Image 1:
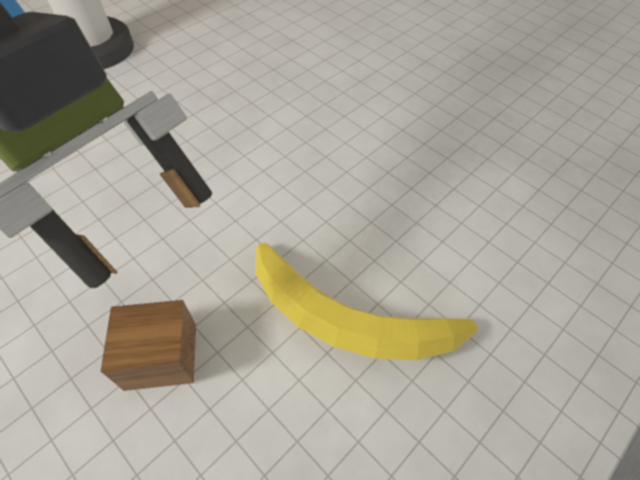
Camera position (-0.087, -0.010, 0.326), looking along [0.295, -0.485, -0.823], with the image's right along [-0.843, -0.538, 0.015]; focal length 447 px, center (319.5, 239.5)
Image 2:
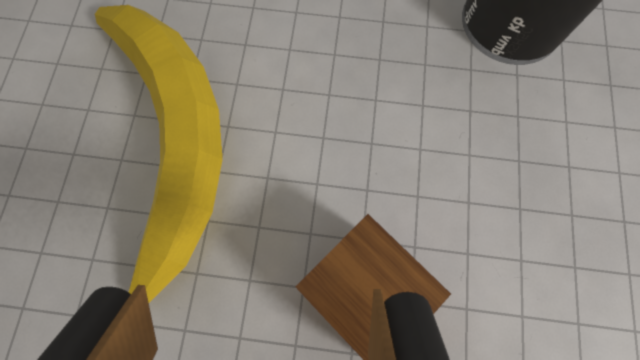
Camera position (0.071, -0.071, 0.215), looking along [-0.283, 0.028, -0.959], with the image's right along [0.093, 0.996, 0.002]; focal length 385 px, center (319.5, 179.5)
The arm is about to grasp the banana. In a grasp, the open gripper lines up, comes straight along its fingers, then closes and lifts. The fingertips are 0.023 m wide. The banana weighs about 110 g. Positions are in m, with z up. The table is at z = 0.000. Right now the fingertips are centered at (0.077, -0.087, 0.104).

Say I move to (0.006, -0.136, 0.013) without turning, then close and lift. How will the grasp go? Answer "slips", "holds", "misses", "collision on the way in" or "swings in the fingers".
holds
